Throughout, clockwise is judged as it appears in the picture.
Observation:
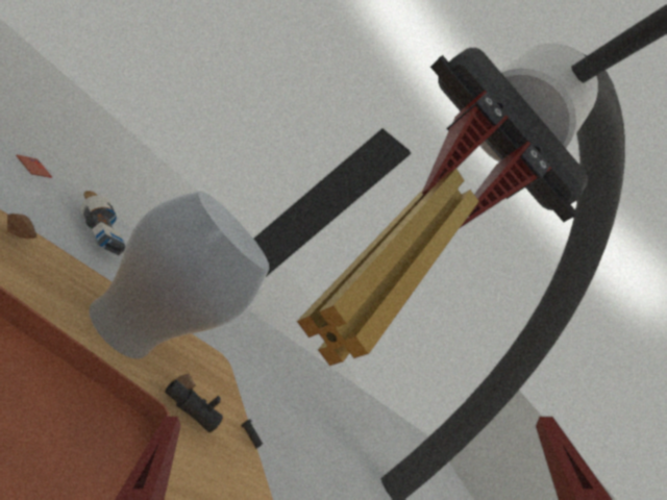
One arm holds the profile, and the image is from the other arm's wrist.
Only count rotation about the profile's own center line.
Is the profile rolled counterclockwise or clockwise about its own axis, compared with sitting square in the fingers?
clockwise
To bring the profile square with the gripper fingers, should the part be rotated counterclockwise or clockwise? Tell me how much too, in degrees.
counterclockwise, 7.6°
